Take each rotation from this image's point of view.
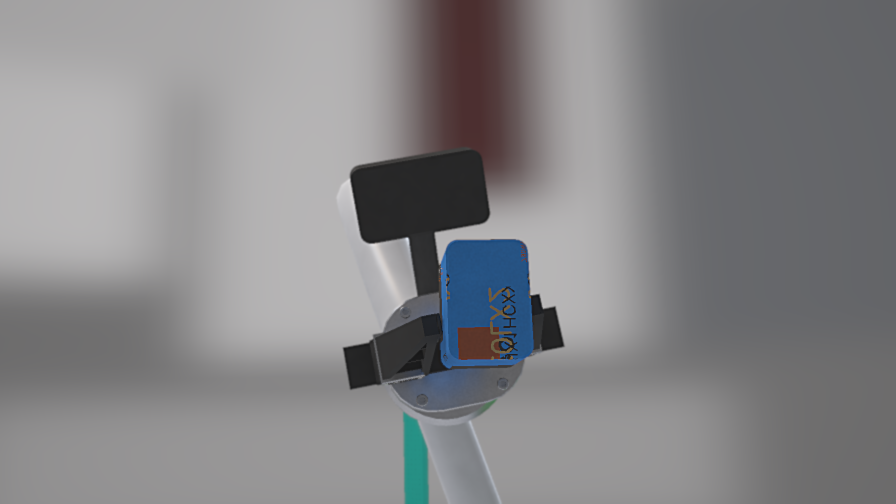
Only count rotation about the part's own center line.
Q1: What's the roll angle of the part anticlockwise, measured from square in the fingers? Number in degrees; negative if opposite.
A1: -10

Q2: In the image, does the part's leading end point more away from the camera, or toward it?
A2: Toward
